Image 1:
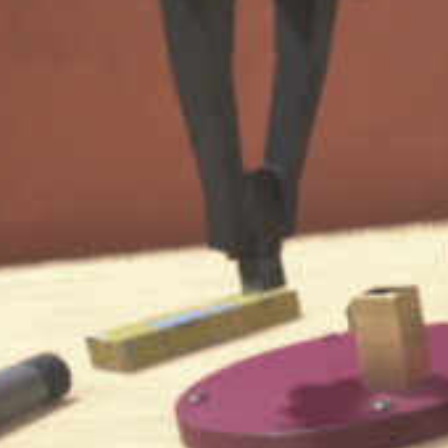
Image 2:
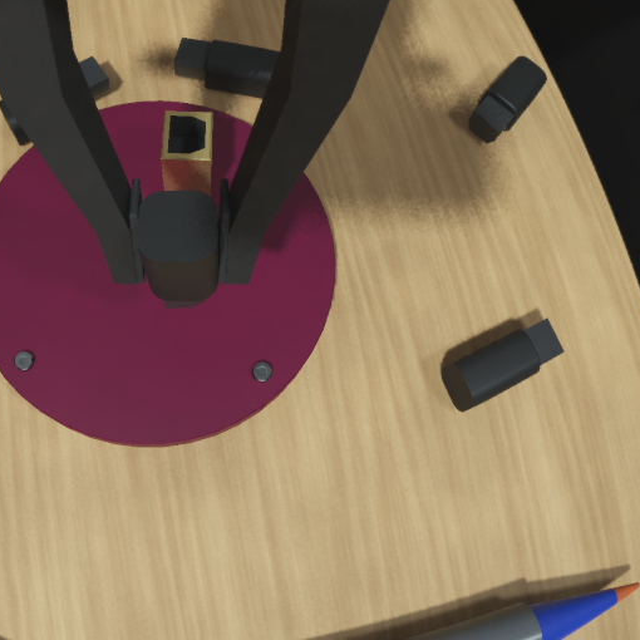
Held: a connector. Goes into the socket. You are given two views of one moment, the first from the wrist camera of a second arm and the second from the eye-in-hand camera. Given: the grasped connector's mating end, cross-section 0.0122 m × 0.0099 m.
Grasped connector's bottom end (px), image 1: (263, 290)
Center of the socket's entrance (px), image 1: (383, 290)
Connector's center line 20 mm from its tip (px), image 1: (250, 228)
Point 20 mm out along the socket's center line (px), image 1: (372, 223)
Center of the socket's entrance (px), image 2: (187, 134)
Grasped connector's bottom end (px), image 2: (186, 284)
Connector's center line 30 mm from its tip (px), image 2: (179, 239)
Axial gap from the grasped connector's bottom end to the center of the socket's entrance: 1.8 mm
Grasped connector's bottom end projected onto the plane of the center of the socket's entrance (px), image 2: (186, 287)
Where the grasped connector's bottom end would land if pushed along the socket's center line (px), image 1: (264, 296)
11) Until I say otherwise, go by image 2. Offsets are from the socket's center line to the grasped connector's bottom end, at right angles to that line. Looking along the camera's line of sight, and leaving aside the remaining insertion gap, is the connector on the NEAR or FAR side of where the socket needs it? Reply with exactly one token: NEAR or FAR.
NEAR
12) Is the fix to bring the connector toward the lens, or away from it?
Away from the lens, 44.6 mm.
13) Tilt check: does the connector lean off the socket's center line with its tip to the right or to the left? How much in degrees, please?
Right, 1 degree
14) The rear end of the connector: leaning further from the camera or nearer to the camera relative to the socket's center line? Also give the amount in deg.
Nearer, 1 degree
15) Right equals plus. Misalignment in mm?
-2.6 mm
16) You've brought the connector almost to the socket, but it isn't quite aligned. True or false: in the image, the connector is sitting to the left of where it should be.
True
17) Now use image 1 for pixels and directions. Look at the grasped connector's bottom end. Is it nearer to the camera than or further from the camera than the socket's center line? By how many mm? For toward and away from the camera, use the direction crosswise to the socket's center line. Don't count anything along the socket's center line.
Further, 26.8 mm
